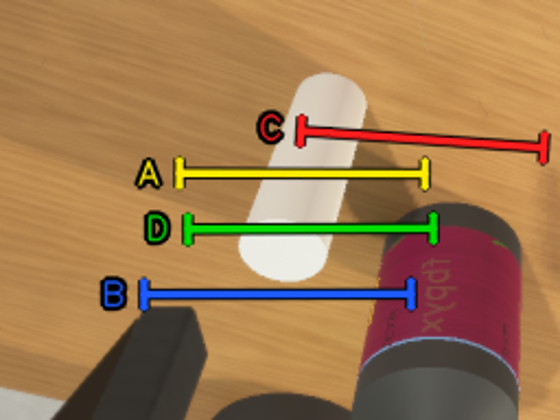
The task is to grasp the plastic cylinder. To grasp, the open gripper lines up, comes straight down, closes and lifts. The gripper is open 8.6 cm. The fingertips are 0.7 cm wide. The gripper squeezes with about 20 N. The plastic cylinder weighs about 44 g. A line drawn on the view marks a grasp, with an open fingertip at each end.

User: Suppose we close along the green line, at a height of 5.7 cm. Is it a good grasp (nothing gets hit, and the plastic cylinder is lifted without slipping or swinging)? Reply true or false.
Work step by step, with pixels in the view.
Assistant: Open fingertips: [187, 229] and [433, 228]
Way in: clear.
The fingers overlap it by 2.6 cm from their tips.
They only catch its edge, so the first finger pushes it aside.
Answer: false
